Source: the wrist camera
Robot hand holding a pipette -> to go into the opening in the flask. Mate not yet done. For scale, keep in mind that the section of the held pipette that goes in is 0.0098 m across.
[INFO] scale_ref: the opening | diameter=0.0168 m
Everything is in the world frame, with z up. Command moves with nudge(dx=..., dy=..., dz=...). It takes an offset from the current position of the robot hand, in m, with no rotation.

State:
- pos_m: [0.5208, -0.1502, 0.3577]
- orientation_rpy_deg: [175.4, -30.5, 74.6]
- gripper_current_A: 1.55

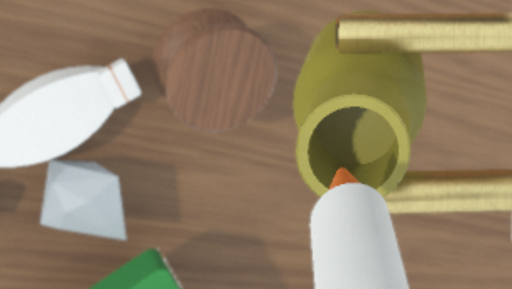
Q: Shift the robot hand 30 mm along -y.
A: nudge(dx=0.0000, dy=-0.0300, dz=0.0000)
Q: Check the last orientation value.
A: [175.4, -30.5, 74.6]
